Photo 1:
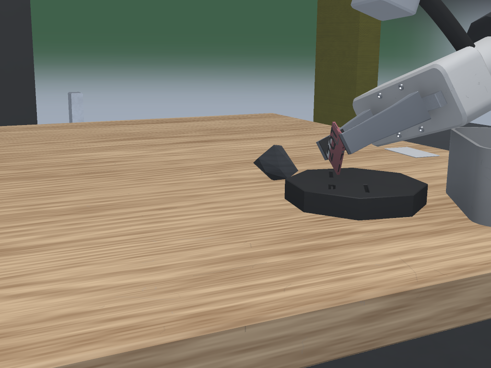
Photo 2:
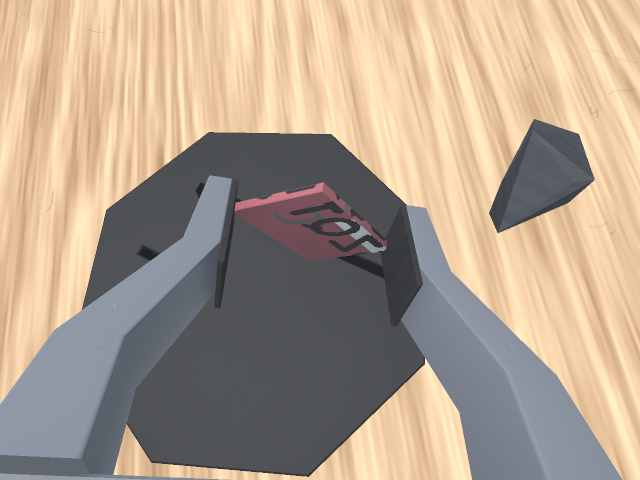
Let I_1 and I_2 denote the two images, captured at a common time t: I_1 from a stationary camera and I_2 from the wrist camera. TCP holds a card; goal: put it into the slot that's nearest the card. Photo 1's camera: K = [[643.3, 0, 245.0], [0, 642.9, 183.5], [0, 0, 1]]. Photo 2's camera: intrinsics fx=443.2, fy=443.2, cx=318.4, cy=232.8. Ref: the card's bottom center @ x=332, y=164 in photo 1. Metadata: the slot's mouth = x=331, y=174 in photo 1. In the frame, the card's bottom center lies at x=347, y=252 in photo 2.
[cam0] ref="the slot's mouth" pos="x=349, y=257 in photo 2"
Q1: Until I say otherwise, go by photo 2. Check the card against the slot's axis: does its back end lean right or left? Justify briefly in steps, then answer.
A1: Bottom at x=347, y=252
30 mm back along its center line: x=279, y=201
If it were straight, that would be at x=345, y=207
The difference has a component of 67.3 px left
At about 4.85 px/mm, that's 67.3 / 4.85 = 13.9 mm
Its back end leans asin(13.9 / 30) = 28° that way, so its bottom points right
=> left
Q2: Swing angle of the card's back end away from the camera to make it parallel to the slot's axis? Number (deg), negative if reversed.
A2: -8
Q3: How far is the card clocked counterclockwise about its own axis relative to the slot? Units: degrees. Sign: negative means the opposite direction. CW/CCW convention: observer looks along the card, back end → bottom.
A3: +22
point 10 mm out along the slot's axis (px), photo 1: x=331, y=161
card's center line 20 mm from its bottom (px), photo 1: x=336, y=144
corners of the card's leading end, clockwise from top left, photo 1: x=326, y=155, x=328, y=154, x=339, y=174, x=336, y=175
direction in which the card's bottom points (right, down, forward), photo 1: [-0.06, 0.75, 0.66]
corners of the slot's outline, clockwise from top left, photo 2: x=312, y=235, x=392, y=271, x=388, y=279, x=308, y=243
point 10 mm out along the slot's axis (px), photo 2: x=349, y=246
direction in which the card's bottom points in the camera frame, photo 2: [0.53, 0.39, 0.75]
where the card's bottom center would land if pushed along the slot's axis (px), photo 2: x=348, y=260
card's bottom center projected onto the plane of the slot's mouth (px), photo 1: x=332, y=174
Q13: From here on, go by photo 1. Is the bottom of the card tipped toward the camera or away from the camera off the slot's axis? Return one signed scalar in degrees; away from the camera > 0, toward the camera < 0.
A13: +28
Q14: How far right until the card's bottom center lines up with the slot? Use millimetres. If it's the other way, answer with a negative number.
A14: -1.0
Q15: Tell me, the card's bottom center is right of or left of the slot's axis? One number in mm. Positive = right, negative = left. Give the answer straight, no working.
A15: +1.0
